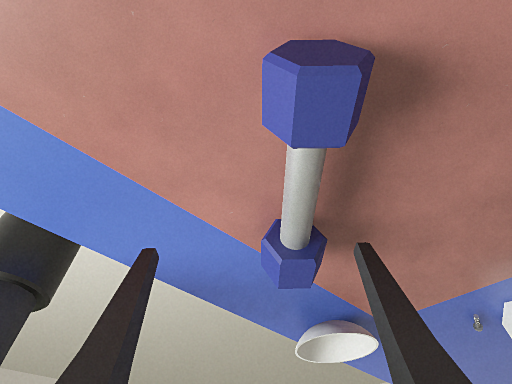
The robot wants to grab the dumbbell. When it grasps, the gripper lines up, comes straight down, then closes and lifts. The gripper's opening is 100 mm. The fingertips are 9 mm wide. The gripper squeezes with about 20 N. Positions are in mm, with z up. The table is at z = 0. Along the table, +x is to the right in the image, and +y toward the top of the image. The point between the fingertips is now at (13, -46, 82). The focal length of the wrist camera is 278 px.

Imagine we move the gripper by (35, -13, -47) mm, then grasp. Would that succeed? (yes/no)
no

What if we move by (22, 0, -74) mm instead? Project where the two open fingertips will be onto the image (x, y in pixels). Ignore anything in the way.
(214, 164) and (356, 161)

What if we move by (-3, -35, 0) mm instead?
(166, 287) and (335, 283)

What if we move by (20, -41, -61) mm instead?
(215, 217) and (345, 214)

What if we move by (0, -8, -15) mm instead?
(167, 239) and (344, 234)

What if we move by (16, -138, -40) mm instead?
(219, 304) and (325, 301)

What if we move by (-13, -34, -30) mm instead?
(160, 246) and (310, 242)

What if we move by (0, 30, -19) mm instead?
(152, 182) and (358, 177)

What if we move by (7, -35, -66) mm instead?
(198, 207) and (329, 204)
